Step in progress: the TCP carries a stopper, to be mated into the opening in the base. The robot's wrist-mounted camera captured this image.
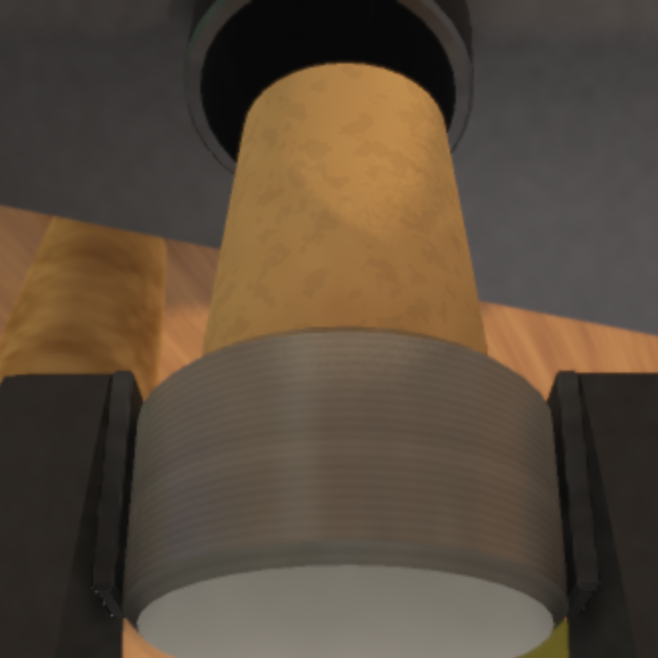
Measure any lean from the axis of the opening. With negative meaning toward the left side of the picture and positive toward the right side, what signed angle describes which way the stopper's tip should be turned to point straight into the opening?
+3°
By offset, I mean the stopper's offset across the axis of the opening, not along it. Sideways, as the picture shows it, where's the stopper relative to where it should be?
Too far right
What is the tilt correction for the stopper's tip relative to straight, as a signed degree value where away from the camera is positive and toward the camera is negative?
+10°
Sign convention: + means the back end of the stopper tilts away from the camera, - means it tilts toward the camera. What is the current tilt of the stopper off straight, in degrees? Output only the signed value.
+10
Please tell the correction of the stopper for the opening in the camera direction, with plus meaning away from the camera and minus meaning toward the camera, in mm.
-0.8 mm
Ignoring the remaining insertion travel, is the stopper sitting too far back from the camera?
Yes.
